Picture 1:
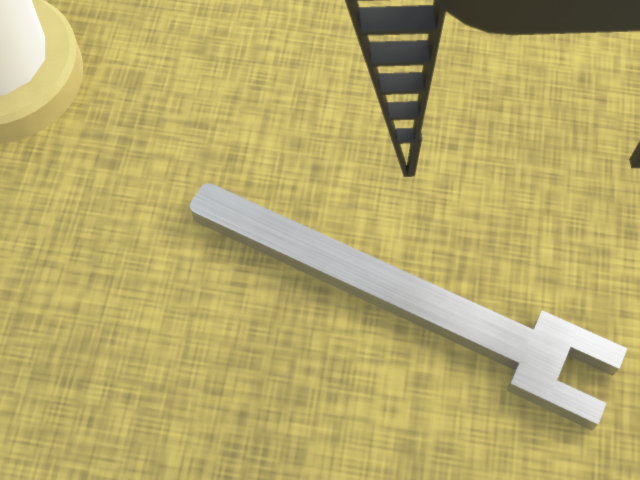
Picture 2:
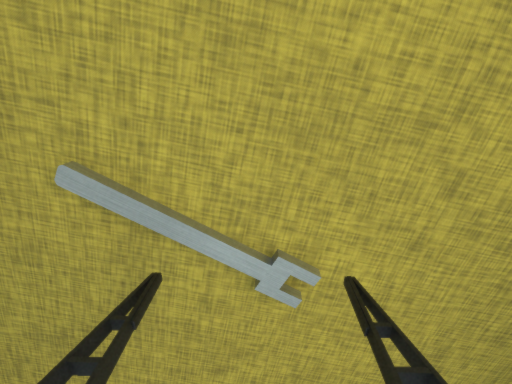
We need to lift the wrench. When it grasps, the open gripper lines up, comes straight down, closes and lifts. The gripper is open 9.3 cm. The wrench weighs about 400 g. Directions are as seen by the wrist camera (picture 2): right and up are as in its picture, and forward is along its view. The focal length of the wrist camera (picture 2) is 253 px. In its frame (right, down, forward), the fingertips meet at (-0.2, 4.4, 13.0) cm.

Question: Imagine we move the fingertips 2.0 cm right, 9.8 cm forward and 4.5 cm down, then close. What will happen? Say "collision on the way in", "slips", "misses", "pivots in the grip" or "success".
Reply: pivots in the grip

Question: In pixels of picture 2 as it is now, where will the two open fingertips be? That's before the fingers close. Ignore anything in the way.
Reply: (224, 289) and (327, 292)

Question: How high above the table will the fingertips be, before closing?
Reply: 0.7 cm

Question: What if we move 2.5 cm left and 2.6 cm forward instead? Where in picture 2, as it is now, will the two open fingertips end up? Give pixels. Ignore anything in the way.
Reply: (136, 262) and (287, 265)

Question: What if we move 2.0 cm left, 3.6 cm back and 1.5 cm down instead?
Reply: (73, 346) and (321, 354)
